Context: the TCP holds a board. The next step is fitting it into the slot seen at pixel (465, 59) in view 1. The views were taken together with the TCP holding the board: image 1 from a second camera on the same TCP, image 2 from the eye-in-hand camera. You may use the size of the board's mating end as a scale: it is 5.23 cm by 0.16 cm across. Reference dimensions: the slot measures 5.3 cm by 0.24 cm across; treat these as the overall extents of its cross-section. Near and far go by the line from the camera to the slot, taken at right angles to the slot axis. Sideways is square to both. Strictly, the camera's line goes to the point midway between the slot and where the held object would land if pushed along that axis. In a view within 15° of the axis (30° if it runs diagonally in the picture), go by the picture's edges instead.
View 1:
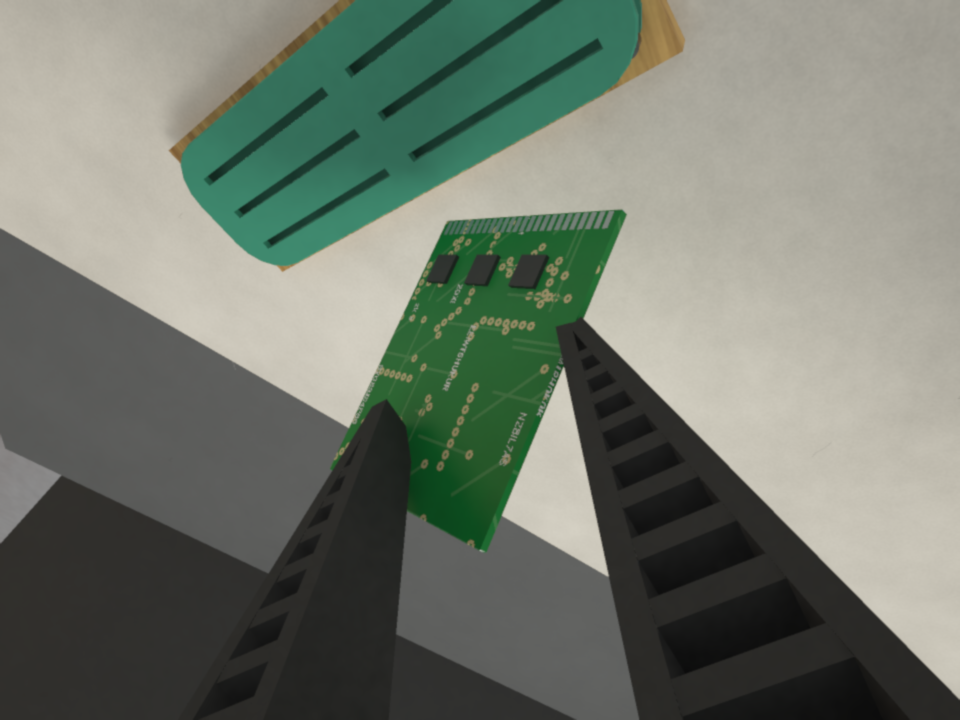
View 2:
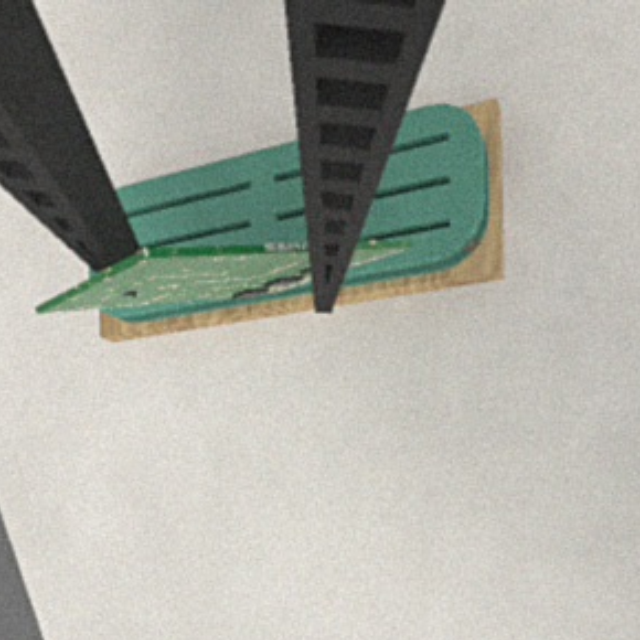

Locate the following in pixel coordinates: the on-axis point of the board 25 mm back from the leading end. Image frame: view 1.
(476, 323)
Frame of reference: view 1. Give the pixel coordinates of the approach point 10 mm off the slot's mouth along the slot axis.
(450, 78)
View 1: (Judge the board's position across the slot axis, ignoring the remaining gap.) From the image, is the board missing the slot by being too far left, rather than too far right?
No
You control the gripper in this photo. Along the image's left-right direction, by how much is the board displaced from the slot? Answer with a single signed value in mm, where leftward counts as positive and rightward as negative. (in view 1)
-27.5 mm
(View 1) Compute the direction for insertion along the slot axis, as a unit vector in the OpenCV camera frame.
[0.29, -0.68, 0.67]
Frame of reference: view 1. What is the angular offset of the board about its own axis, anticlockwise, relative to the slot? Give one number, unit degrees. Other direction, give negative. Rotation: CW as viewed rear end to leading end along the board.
-1
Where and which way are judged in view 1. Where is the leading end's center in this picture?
(524, 217)
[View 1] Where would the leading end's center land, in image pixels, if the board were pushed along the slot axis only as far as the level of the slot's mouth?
(547, 165)
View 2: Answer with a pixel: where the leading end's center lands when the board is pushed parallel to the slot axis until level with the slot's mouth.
(369, 300)
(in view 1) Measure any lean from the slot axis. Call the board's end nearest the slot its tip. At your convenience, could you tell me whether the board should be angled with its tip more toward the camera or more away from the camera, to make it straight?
Away
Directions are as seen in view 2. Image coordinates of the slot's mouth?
(357, 199)
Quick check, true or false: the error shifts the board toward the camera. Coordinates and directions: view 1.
False
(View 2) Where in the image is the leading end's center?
(335, 269)
